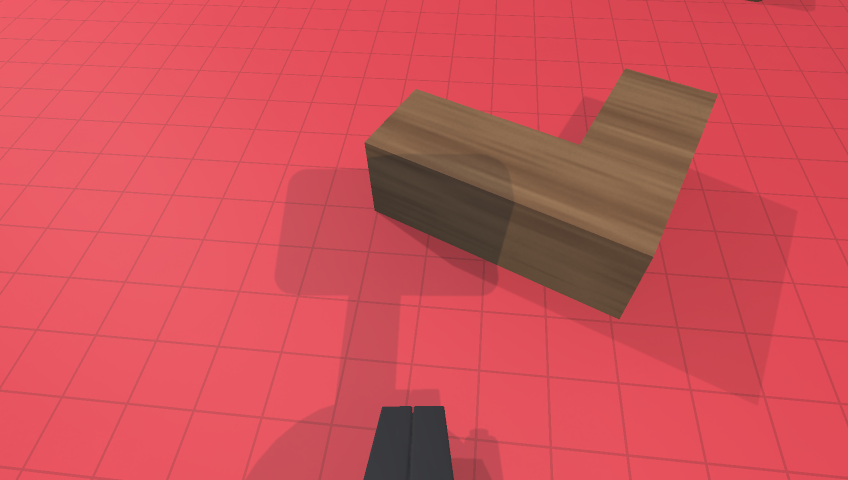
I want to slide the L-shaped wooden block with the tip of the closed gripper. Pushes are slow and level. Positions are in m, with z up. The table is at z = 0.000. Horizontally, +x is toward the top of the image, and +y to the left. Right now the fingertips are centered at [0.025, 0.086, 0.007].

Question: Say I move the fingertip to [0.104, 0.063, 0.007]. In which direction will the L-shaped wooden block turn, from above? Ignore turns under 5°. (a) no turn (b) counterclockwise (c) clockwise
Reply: c

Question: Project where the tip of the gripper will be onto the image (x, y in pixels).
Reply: [487, 183]

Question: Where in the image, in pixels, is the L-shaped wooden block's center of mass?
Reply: [555, 182]
